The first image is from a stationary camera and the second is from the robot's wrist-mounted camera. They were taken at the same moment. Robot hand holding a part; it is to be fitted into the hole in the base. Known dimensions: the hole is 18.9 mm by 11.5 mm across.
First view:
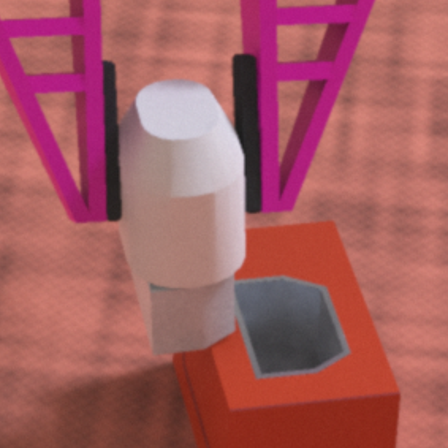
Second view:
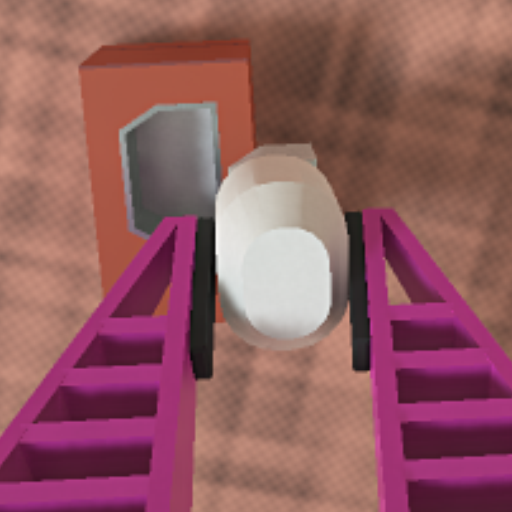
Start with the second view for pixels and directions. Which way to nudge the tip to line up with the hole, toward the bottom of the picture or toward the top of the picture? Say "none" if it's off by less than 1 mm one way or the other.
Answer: up
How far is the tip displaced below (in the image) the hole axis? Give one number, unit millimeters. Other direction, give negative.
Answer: 4.9
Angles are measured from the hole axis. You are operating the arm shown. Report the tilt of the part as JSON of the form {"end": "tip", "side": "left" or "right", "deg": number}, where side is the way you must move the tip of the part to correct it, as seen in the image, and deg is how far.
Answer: {"end": "tip", "side": "right", "deg": 3}
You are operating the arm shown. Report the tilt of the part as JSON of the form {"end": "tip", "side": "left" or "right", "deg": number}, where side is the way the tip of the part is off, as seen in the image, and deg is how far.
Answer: {"end": "tip", "side": "left", "deg": 3}
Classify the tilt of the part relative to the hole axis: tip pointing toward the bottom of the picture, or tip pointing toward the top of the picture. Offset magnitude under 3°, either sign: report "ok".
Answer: ok
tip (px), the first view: (183, 306)
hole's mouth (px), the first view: (289, 324)
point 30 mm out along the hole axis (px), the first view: (300, 136)
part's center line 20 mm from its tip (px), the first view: (179, 184)
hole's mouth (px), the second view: (173, 178)
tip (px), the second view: (272, 210)
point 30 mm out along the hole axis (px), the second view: (151, 242)
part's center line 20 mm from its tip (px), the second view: (280, 253)
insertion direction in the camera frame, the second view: [-0.12, -0.26, 0.96]
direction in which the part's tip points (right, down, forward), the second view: [-0.16, -0.25, 0.95]
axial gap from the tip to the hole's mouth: 0.4 mm
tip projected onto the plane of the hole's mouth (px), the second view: (272, 209)
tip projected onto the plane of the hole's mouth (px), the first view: (183, 309)
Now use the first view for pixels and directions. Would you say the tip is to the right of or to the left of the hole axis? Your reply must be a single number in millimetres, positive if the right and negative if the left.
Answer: -14.0
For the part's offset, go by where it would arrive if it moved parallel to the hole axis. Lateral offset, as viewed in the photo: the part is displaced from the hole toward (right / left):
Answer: Left
